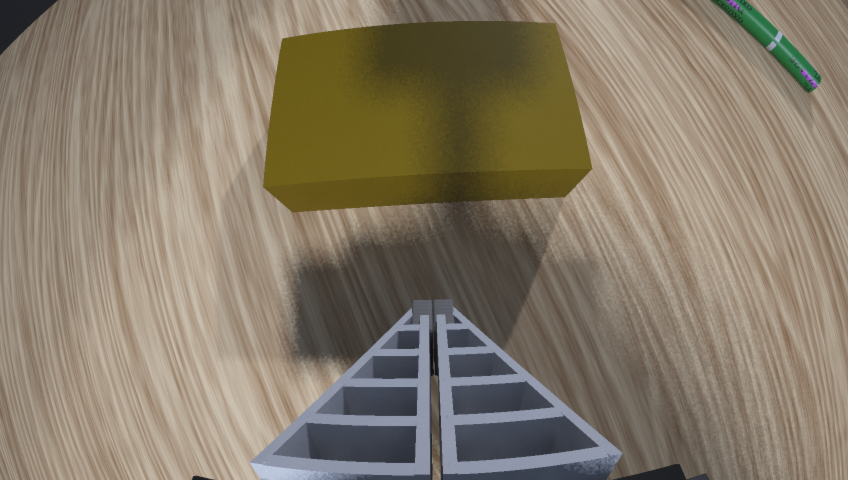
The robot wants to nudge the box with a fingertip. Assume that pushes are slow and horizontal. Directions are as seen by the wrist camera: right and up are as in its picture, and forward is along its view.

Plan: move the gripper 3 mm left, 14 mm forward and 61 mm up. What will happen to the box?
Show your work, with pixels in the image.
The push goes from (432, 322) to (423, 140).
In the image, it goes mostly up.
The center of mass is at (423, 110).
The push's line passes through the center of mass.
Pushing up, through the center of mass, slides it with almost no turn.
Answer: It slides along with almost no turn.
